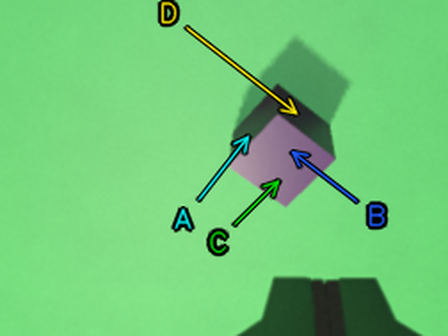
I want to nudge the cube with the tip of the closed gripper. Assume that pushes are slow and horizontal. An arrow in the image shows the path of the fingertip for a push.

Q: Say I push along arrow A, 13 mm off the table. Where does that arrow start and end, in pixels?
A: From (199, 199) to (247, 137)

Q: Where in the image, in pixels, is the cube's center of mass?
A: (281, 144)

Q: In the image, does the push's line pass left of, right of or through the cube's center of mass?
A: Left of it

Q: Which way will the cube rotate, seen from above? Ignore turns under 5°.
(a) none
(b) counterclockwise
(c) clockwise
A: c
